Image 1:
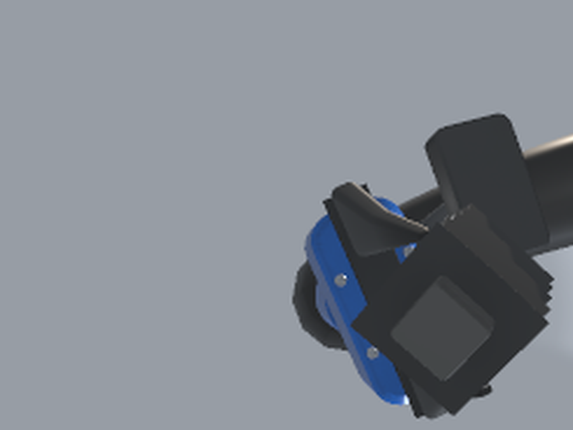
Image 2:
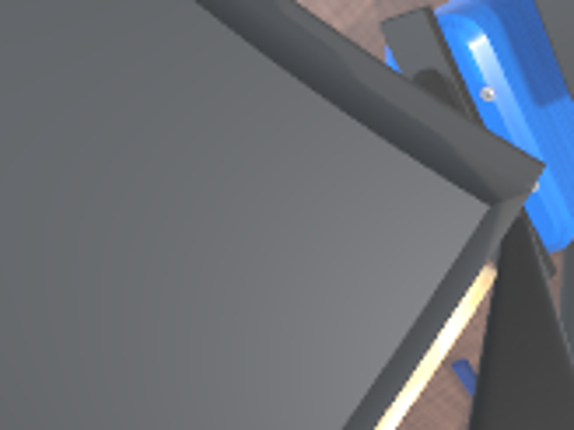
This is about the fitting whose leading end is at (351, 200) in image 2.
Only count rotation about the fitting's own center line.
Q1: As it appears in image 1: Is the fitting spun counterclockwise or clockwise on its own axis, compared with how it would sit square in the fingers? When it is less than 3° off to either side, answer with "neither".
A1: counterclockwise

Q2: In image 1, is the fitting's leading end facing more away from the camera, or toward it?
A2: toward

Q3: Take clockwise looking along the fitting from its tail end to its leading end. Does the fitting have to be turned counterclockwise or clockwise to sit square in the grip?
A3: counterclockwise

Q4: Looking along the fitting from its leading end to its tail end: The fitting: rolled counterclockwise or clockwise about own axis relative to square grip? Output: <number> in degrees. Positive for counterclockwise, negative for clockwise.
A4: 28
